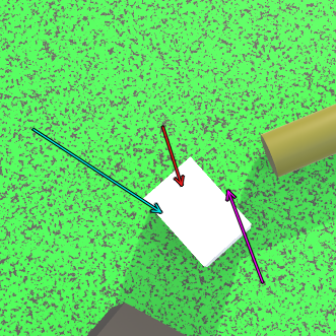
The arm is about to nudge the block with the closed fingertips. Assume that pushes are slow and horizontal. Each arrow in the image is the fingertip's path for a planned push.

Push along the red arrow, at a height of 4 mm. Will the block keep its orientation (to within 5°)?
Yes.
